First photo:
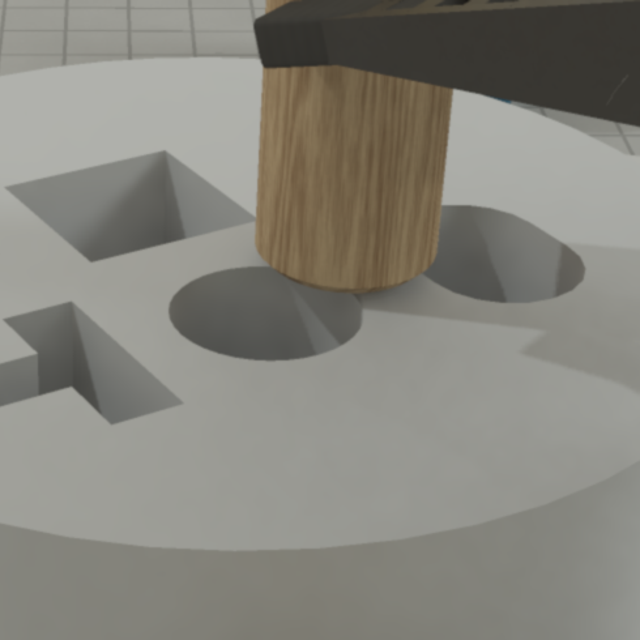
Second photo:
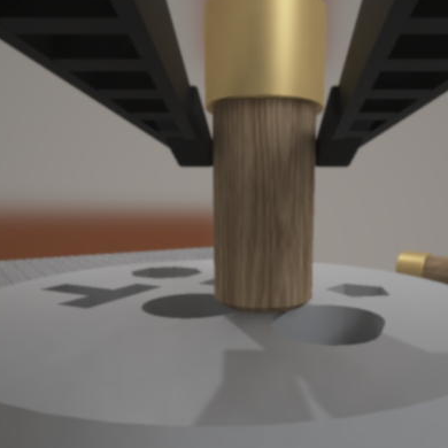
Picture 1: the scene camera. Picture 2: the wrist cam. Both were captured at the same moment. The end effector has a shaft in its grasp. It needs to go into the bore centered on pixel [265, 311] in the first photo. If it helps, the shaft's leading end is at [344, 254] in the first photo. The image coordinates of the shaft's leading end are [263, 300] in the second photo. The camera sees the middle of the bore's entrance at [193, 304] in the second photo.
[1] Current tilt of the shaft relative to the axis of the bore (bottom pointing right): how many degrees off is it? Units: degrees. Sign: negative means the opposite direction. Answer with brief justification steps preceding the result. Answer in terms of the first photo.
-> Bottom at [344, 254]
30 mm back along its center line: [356, 91]
If it were straight, that would be at [355, 90]
The difference has a component of 1.9 px right
At about 6.15 px/mm, that's 1.9 / 6.15 = 0.3 mm
Its tail end leans asin(0.3 / 30) = 1° that way, so its bottom points left
So: -1
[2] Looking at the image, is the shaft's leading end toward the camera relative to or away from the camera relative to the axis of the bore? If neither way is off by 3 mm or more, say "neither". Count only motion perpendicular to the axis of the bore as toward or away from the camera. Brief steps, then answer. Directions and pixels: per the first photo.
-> The first photo: bottom at [344, 254], bore at [265, 311]
The second photo: bottom at [263, 300], bore at [193, 304]
Let g be the gap along the axis, d the offset away from the first photo's camera, and s the offset to the right in the first photo
s ≈ 12.7 mm
In the first photo it looks 10.2 mm out along the axis: 0.88 g + 0.48 d - 0.01 s = 10.2
In the second photo it looks 22.0 mm across the axis (right is positive): 0.92 d + 0.38 s = 22.0
Solving: g = 1.6 mm, d = 18.7 mm
So: away
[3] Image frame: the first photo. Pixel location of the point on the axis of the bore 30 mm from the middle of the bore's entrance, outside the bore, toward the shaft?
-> [272, 142]
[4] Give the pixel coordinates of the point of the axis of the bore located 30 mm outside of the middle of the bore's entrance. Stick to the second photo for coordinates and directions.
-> [192, 210]
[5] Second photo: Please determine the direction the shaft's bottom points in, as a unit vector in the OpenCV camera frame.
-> [-0.01, 0.99, 0.13]
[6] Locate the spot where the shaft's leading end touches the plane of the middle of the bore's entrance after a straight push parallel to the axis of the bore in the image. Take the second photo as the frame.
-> [263, 305]
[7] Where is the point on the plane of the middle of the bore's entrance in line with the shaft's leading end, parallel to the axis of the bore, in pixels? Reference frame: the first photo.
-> [344, 263]
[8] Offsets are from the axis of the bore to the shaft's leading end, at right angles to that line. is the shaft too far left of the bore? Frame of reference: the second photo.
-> no
